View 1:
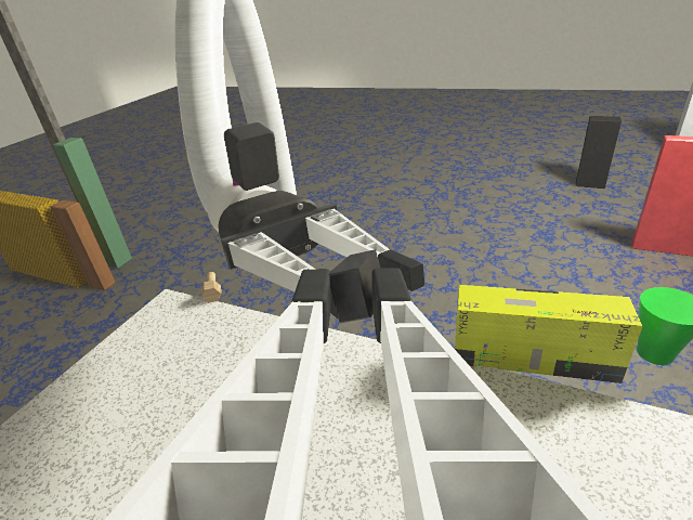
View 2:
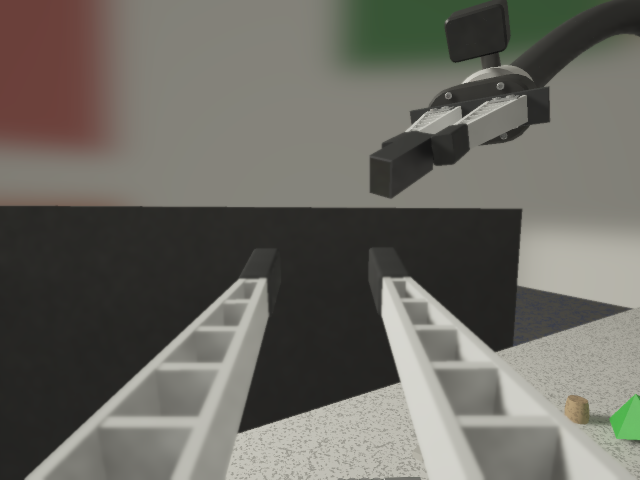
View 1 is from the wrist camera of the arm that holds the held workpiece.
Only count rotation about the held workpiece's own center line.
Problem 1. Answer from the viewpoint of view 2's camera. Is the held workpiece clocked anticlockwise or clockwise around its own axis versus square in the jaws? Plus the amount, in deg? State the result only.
Clockwise, 14 degrees
